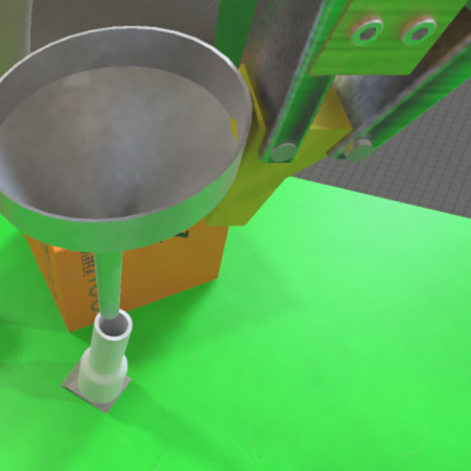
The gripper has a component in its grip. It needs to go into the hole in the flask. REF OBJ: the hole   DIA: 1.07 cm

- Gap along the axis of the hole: 4.8 mm
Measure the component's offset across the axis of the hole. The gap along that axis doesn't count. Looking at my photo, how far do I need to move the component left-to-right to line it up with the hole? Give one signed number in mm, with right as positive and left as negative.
+2.3 mm
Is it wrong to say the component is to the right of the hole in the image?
Yes
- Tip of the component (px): x=109, y=310
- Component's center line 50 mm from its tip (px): x=107, y=224
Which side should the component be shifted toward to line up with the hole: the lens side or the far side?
the lens side
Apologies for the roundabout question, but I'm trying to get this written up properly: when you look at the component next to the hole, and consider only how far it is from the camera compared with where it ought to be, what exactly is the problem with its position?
It's too far from the camera
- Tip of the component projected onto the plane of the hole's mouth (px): x=108, y=317
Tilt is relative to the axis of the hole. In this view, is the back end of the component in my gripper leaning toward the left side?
Yes
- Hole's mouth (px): x=113, y=323
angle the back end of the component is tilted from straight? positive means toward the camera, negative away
+2°
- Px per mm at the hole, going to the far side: 2.4
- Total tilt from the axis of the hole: 6°
